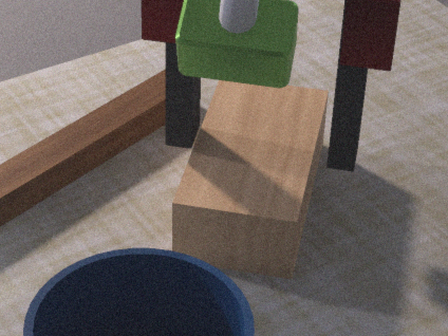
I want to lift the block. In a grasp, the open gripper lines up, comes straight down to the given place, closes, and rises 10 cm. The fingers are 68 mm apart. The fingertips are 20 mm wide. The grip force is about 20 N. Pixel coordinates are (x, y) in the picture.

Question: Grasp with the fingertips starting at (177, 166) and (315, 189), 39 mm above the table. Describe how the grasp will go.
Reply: The fingers miss it, and close on air.
